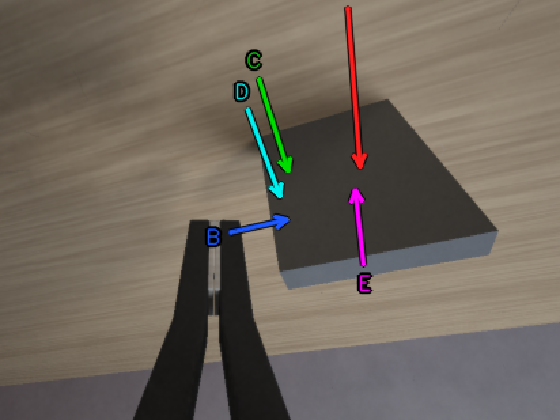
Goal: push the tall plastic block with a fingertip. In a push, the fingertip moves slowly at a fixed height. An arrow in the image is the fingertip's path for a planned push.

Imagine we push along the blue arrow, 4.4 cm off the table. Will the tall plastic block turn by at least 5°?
No.
